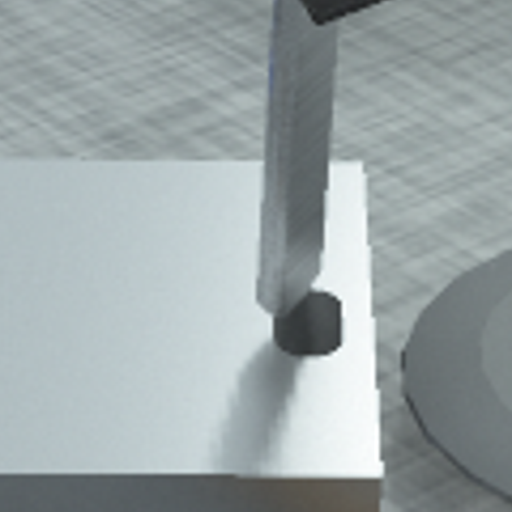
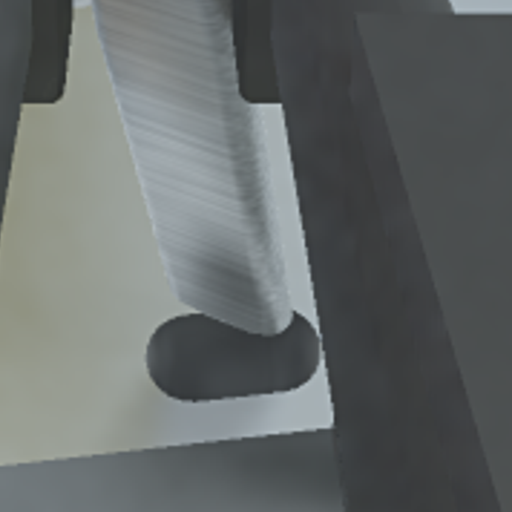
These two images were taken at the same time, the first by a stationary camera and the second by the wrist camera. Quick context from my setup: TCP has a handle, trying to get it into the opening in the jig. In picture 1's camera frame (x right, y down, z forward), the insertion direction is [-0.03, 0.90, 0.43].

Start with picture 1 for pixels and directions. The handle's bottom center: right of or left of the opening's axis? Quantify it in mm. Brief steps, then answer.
Bottom at (288, 301), opening at (308, 322)
Gap along the axis ≈ 3.8 mm
Pushed straight in, it lands at (287, 321)
Its miss has a component of 20.7 px left
Scale that way ≈ 5.98 px/mm
Offset = 20.7 / 5.98 = 3.5 mm
Answer: Left, 3.5 mm
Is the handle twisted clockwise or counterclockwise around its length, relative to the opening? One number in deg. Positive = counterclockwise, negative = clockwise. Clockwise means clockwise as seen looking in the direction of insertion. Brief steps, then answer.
Across its bottom, its midline runs from (279, 298) to (296, 305)
Matched to the opening, that would run from (278, 301) to (297, 302)
So it's rolled about 33° clockwise
Answer: -33
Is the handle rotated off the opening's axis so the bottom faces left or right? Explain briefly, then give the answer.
Bottom at (288, 301)
50 mm back along its center line: (303, 60)
If it were straight, that would be at (293, 37)
The difference has a component of 10.3 px right
At about 6.29 px/mm, that's 10.3 / 6.29 = 1.6 mm
Its upper end leans asin(1.6 / 50) = 2° that way, so its bottom points left
Answer: Left
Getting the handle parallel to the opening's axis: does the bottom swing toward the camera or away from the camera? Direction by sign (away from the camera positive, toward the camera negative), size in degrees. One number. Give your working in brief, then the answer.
Bottom at (288, 301)
50 mm back along its center line: (303, 60)
If it were straight, that would be at (293, 37)
The difference has a component of 20.1 px toward the camera
At about 2.87 px/mm, that's 20.1 / 2.87 = 7.0 mm
Its upper end leans asin(7.0 / 50) = 8° that way, so its bottom points away from the camera
Answer: -8
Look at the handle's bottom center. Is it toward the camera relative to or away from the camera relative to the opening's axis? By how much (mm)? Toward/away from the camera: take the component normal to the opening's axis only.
Away, 0.3 mm
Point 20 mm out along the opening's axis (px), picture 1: (310, 219)
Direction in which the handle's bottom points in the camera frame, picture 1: [-0.07, 0.83, 0.55]
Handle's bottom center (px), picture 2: (233, 312)
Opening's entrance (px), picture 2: (233, 352)
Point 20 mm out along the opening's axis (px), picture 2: (240, 272)
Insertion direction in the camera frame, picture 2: [0.00, 0.68, 0.74]
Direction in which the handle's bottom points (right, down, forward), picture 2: [0.14, 0.64, 0.76]
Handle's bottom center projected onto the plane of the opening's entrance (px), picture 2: (232, 326)
